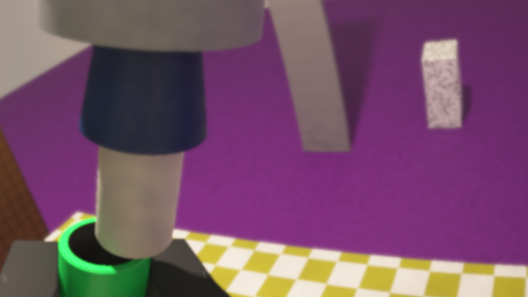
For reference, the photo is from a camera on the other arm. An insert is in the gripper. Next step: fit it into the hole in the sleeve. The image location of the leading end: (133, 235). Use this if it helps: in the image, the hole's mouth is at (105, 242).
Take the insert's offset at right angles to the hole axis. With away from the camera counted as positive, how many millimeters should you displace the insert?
1.3 mm
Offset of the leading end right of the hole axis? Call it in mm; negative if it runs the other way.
5.3
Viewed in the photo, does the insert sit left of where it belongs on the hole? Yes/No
No
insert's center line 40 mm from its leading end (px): (149, 19)
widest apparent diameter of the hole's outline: 76 px
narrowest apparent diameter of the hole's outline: 45 px
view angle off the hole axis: 53°
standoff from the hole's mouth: 2.9 mm
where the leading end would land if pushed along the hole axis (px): (132, 247)
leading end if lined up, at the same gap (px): (106, 229)
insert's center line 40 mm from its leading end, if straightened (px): (149, 19)
